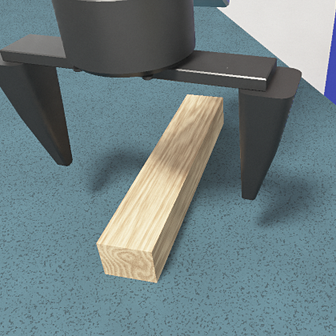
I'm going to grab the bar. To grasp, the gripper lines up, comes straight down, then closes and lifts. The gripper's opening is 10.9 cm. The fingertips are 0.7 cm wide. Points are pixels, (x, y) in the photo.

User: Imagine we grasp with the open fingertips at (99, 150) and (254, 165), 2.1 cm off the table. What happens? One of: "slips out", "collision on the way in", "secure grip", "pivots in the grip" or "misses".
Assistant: secure grip
